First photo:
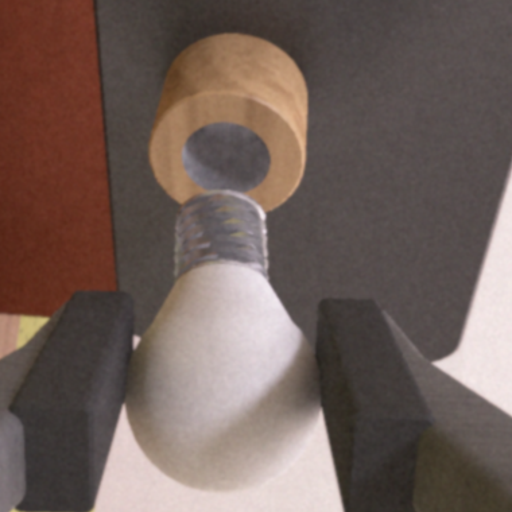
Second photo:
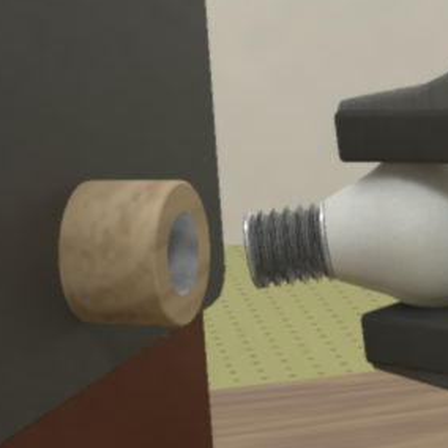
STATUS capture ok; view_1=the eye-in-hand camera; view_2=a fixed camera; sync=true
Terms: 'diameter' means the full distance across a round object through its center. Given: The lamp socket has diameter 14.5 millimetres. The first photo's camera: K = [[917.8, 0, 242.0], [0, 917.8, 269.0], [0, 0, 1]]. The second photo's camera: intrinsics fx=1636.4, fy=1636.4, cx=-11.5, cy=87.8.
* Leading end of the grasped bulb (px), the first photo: (220, 215)
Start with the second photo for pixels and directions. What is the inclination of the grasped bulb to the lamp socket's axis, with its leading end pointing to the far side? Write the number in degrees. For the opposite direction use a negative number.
-10.8
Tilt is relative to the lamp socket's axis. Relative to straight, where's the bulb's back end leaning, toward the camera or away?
It's leaning away from the camera.
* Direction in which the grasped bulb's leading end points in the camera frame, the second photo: [-0.94, 0.16, 0.30]
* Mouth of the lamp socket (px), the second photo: (183, 253)
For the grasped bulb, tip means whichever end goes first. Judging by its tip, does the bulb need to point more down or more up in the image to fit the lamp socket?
up
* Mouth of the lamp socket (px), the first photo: (226, 159)
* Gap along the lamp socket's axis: 12 mm
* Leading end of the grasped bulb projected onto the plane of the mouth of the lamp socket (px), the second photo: (188, 249)
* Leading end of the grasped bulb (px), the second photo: (251, 250)
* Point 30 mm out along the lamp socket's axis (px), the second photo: (350, 256)
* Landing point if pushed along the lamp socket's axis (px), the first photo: (227, 170)
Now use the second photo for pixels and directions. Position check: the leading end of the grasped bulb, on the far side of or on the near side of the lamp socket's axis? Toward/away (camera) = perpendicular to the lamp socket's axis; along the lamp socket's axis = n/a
Far side
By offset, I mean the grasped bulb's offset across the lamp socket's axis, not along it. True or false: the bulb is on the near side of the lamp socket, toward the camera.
False
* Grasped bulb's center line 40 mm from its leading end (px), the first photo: (224, 459)
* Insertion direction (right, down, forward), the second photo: [-0.87, 0.03, 0.49]
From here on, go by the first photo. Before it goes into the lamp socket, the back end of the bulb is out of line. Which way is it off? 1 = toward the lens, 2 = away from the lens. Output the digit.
2
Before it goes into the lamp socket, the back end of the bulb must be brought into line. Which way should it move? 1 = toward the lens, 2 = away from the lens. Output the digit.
1
